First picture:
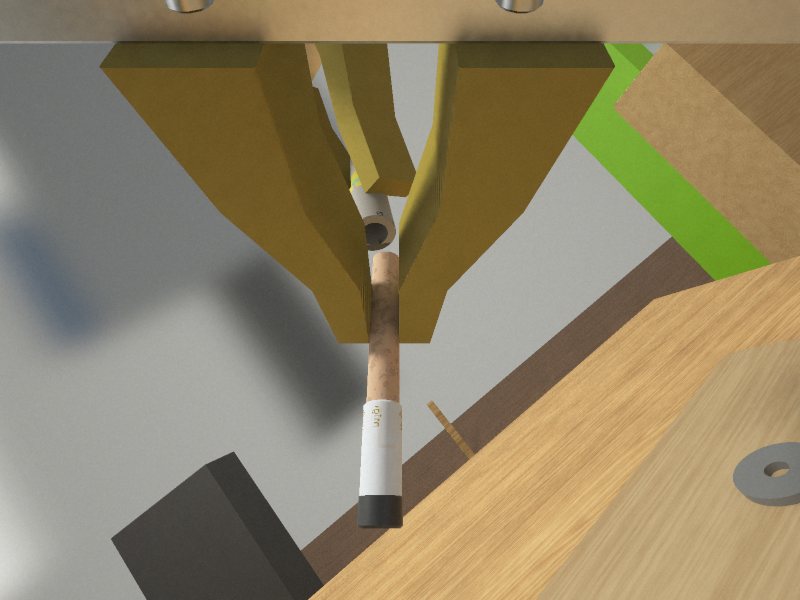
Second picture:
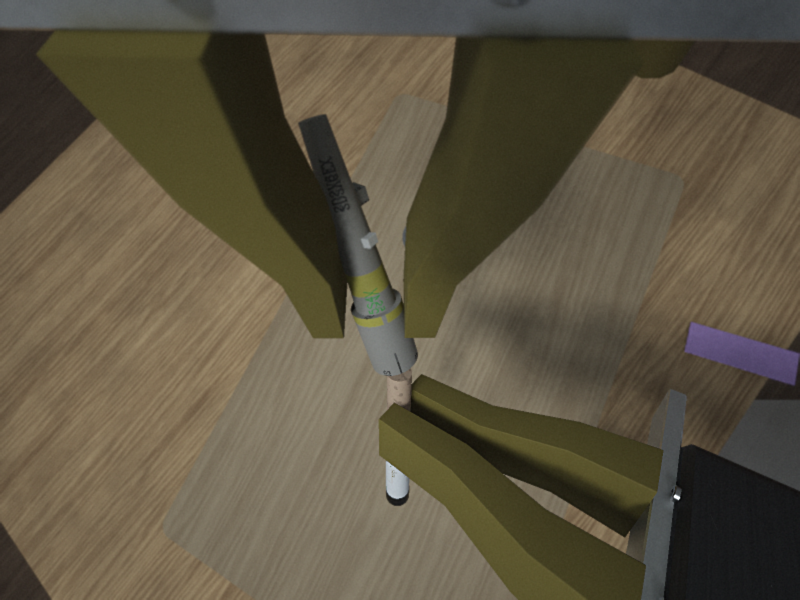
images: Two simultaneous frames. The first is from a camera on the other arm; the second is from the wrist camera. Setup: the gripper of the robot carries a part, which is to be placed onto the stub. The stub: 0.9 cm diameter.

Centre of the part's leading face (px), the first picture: [374, 234]
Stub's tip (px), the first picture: [386, 259]
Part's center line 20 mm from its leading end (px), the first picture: [368, 202]
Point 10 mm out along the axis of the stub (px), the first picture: [386, 236]
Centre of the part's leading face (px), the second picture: [395, 358]
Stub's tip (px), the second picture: [399, 372]
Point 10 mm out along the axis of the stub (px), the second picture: [399, 350]
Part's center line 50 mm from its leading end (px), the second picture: [347, 220]
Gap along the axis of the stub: 0.0101 m
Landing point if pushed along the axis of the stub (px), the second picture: [395, 380]
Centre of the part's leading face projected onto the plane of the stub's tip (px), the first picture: [373, 257]
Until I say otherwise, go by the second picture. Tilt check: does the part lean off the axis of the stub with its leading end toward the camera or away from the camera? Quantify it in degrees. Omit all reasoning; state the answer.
Away, 1 deg
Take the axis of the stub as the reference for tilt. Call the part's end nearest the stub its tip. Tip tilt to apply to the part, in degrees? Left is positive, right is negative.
+15°
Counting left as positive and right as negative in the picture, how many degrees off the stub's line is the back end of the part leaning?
15°
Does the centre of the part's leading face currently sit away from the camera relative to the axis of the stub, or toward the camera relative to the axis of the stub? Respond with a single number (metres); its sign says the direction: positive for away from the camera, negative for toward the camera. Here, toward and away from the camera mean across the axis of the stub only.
-0.0043
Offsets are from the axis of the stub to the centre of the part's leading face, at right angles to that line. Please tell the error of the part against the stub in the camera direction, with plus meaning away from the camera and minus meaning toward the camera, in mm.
-4.3 mm
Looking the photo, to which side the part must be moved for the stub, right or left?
Right
